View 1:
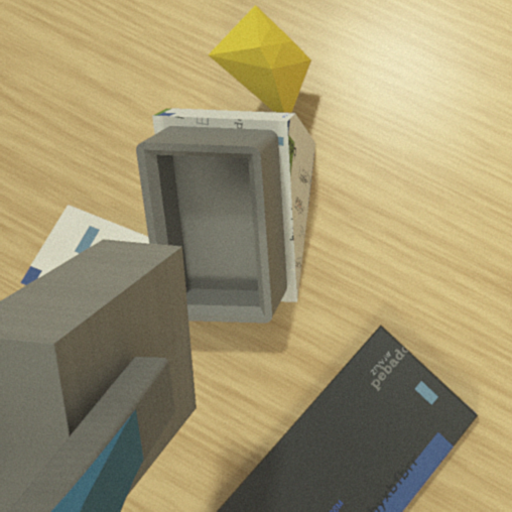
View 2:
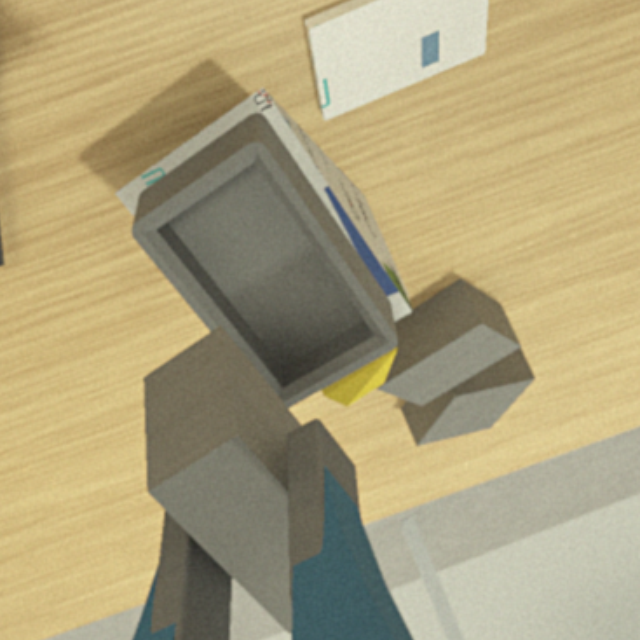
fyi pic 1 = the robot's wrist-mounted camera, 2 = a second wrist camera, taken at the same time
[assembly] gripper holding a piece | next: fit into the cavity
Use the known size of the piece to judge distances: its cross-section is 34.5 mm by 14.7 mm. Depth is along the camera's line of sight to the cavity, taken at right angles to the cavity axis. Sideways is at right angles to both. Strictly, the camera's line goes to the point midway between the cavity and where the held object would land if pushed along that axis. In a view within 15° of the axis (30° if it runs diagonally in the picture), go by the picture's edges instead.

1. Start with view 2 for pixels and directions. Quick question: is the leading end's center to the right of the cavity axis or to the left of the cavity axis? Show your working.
Leading end at [245, 425], cavity at [269, 289]
Gap along the axis ≈ 38.4 mm
Pushed straight in, it lands at [249, 308]
Its miss has a component of 20.2 px to the left
Scale that way ≈ 5.3 px/mm
Offset = 20.2 / 5.3 = 3.8 mm
So: left

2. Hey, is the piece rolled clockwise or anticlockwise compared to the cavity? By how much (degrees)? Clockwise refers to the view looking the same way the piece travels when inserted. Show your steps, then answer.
Across its leading end, its midline runs from [208, 449] to [283, 402]
Matched to the cavity, that would run from [209, 449] to [283, 401]
So it's rolled about 1° clockwise
So: clockwise, 1°

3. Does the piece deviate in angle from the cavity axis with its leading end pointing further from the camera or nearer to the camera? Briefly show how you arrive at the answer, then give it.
Leading end at [245, 425]
20 mm back along its center line: [258, 501]
If it were straight, that would be at [243, 505]
The difference has a component of 3.5 px nearer to the camera
At about 5.23 px/mm, that's 3.5 / 5.23 = 0.7 mm
Its rear end leans asin(0.7 / 20) = 2° that way, so its leading end points further from the camera
So: further

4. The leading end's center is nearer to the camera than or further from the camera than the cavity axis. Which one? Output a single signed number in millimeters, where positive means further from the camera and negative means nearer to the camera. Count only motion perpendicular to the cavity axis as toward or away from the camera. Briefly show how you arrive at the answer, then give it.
View 2: leading end at [245, 425], cavity at [269, 289]
View 1: leading end at [152, 326], cavity at [207, 237]
Let g be the gap along the axis, d the offset away from view 2's camera, and s the offset to the right in view 2
s ≈ -3.8 mm
In view 2 it looks 21.5 mm out along the axis: 0.47 g + 0.88 d + 0.02 s = 21.5
In view 1 it looks 18.3 mm out along the axis: 0.57 g - 0.82 d + 0.08 s = 18.3
Solving: g = 38.4 mm, d = 4.0 mm
So: +4.0

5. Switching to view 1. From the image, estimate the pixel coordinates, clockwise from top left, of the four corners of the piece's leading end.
[103, 238], [182, 246], [196, 407], [124, 399]

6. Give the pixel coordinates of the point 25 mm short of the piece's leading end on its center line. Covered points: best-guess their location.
[47, 421]

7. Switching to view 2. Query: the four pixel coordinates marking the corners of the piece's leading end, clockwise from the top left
[143, 377], [220, 324], [338, 470], [267, 513]

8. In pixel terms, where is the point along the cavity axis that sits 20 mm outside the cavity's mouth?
[269, 345]

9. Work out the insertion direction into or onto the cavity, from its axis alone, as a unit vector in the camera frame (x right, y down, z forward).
[0.01, -0.66, 0.75]

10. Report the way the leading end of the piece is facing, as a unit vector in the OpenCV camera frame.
[-0.10, -0.63, 0.77]

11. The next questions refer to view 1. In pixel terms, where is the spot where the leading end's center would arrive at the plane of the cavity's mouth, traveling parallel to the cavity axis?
[229, 234]

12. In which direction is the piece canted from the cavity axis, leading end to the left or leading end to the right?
right

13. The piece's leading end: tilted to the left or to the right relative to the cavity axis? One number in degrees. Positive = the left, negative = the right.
-6

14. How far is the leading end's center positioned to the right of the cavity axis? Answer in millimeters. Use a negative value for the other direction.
+3.5

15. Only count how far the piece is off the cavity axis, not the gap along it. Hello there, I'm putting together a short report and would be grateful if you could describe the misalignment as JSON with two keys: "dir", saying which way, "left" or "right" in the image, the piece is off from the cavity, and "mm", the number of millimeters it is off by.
{"dir": "right", "mm": 3.5}
